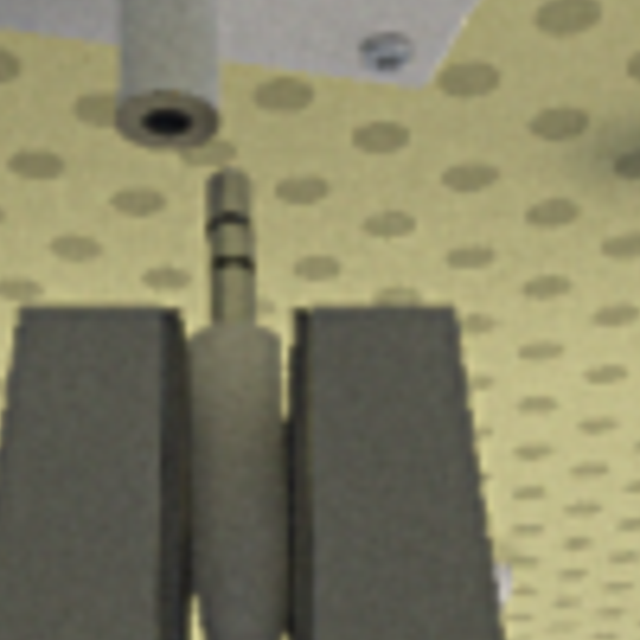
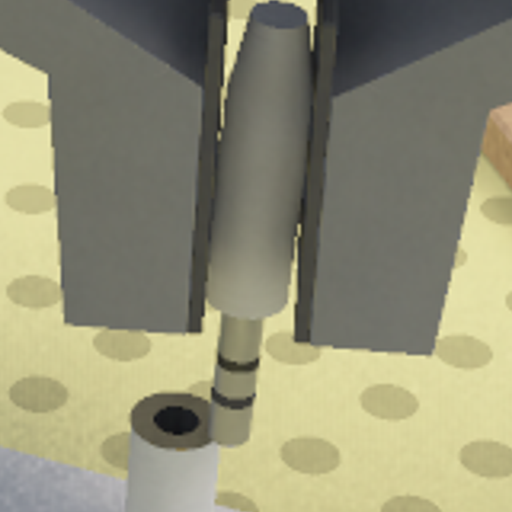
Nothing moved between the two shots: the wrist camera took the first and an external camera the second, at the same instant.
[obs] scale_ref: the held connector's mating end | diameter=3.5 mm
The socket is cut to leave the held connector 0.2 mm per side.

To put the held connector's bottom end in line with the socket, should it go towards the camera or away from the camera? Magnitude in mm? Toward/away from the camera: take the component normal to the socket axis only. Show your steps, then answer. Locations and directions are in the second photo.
The second photo: tip at [227, 438], socket at [176, 420]
The first photo: tip at [228, 176], socket at [168, 121]
Let g be the gap along the axis, d the offset away from the second photo's camera, and s the offset to the right in the second photo
s ≈ 4.3 mm
In the second photo it looks -1.0 mm out along the axis: 0.8 g + 0.61 d - 0.01 s = -1.0
In the first photo it looks 3.9 mm out along the axis: 0.84 g - 0.55 d - 0.03 s = 3.9
Solving: g = 2.0 mm, d = -4.2 mm
Answer: Away, 4.2 mm
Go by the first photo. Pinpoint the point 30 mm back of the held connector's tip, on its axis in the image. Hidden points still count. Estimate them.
[241, 556]
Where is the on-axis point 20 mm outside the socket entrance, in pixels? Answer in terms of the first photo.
[166, 372]
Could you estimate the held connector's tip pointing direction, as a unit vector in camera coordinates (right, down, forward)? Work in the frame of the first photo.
[-0.04, -0.92, 0.40]
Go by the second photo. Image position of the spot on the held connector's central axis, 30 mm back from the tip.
[266, 120]
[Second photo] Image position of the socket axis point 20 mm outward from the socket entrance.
[193, 219]
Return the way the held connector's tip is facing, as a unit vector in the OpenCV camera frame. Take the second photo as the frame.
[-0.07, 0.89, 0.46]
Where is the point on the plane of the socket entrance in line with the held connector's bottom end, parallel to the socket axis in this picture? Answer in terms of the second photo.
[226, 458]
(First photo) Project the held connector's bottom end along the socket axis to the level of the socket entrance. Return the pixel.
[227, 152]
